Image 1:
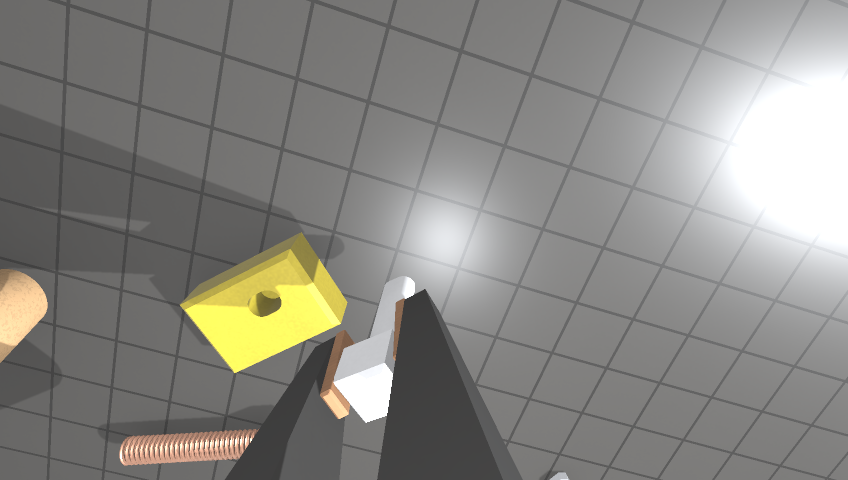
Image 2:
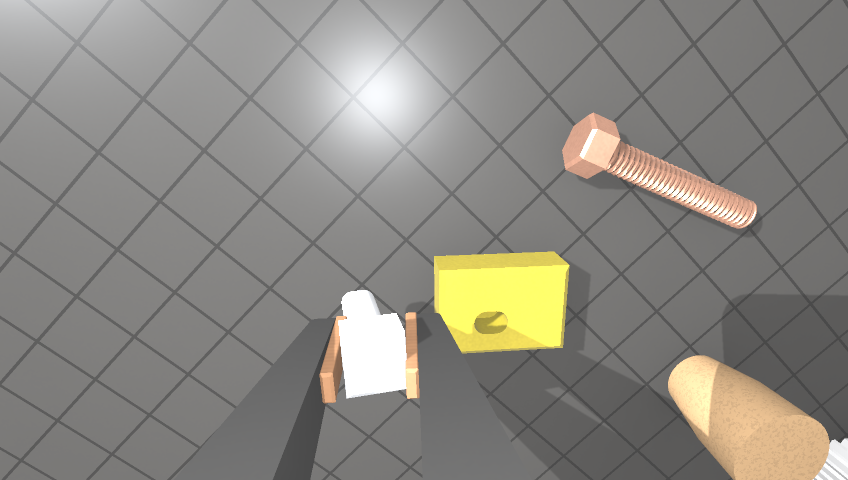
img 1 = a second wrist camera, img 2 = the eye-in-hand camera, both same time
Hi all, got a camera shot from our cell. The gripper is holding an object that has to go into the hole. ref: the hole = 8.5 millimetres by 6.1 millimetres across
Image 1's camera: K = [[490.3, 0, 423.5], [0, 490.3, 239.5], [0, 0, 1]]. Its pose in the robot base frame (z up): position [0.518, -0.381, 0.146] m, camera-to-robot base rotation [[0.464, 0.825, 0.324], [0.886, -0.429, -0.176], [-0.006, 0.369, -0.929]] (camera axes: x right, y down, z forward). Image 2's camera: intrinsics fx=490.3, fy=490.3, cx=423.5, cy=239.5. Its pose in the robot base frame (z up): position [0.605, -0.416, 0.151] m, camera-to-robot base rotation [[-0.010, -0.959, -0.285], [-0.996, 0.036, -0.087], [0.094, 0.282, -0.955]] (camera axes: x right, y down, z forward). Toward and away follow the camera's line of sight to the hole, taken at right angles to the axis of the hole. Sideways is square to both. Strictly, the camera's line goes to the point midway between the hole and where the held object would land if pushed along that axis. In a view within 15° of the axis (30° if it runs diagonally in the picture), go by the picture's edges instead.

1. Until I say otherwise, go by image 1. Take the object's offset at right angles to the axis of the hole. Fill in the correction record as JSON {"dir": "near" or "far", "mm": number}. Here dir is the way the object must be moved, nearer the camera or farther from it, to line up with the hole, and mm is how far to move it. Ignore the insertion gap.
{"dir": "far", "mm": 18.6}
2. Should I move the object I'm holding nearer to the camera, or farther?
I should move it farther.
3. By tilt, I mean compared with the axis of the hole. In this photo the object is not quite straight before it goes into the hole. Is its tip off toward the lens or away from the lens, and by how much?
Toward the lens, 8°
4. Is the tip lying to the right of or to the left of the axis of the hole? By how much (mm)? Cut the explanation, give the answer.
27.5 mm right
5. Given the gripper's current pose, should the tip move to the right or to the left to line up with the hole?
left
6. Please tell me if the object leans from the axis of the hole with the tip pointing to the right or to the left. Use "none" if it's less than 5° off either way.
none
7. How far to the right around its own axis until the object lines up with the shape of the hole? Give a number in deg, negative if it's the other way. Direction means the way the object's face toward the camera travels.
2
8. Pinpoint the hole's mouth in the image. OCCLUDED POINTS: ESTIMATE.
(264, 303)
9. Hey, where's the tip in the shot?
(399, 287)
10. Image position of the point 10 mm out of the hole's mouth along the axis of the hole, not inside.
(250, 326)
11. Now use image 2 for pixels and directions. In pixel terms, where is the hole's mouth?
(491, 322)
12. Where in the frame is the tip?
(358, 301)
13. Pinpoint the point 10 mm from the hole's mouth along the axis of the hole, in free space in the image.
(501, 342)
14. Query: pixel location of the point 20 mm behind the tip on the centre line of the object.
(367, 336)
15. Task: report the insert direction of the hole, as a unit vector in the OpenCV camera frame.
[-0.09, -0.28, 0.95]
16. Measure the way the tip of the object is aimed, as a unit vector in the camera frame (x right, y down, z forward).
[-0.22, -0.21, 0.95]
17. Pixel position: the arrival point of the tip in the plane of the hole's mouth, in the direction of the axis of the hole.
(358, 293)
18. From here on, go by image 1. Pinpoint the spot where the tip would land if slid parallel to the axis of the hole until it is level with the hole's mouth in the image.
(400, 279)
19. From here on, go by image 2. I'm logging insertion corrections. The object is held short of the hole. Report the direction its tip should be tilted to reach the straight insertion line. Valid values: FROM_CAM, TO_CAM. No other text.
TO_CAM
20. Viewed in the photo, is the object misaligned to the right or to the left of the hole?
Left
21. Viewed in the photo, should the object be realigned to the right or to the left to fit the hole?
Right
